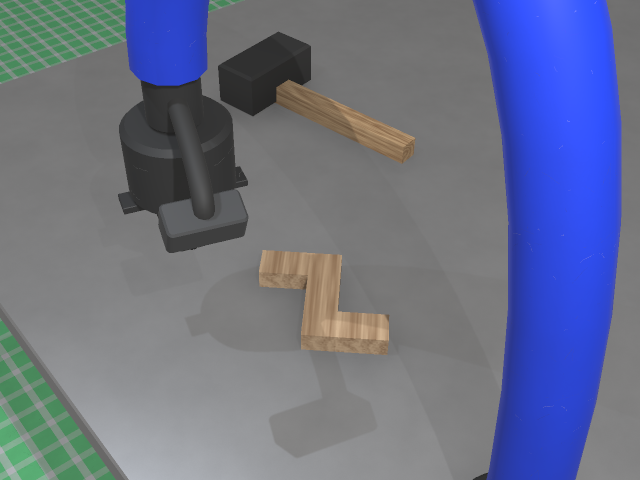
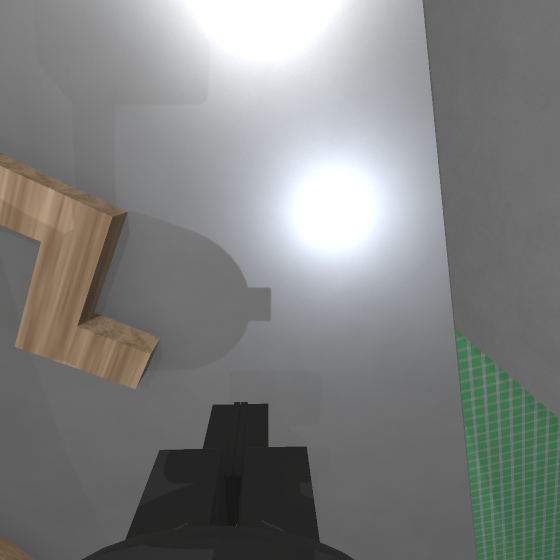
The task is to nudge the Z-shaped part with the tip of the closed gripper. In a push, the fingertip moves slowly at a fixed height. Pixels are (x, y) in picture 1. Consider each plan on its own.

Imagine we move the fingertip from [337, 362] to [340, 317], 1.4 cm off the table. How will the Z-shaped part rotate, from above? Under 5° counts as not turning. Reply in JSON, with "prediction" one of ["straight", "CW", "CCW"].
{"prediction": "CCW"}

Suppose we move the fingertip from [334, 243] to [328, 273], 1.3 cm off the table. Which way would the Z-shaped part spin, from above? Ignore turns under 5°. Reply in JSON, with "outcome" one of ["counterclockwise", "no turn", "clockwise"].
{"outcome": "no turn"}

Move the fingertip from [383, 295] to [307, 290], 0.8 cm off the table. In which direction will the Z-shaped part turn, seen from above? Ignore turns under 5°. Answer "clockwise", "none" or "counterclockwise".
counterclockwise

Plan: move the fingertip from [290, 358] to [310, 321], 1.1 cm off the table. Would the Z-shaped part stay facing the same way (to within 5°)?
Yes.
